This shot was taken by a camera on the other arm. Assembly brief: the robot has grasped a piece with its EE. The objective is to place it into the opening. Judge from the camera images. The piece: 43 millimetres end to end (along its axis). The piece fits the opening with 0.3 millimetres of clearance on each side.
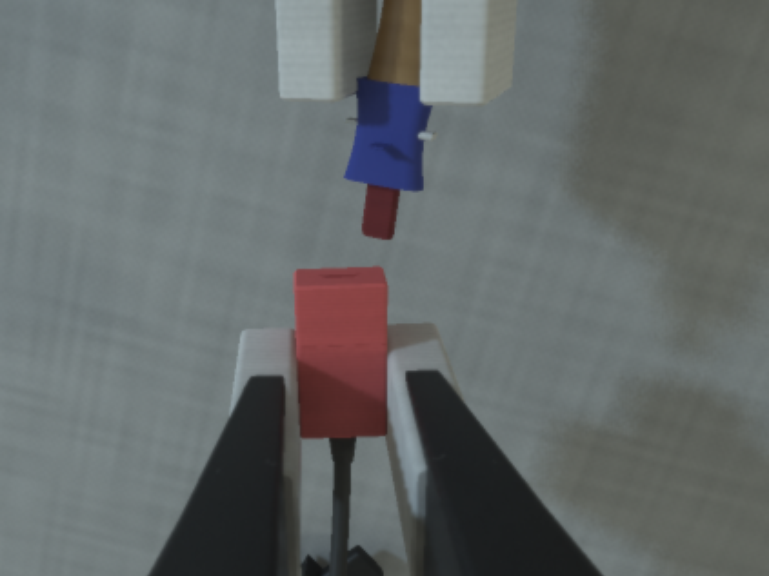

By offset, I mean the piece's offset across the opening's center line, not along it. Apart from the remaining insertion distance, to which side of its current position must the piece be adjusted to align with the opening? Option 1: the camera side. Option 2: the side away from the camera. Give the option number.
1
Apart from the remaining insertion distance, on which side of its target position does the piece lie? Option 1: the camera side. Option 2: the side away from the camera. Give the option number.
2
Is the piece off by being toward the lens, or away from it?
Away from the lens, 5 mm.
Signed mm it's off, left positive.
-5 mm
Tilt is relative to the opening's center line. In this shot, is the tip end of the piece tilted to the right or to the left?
It's tilted to the left.
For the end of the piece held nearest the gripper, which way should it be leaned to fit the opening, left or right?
left
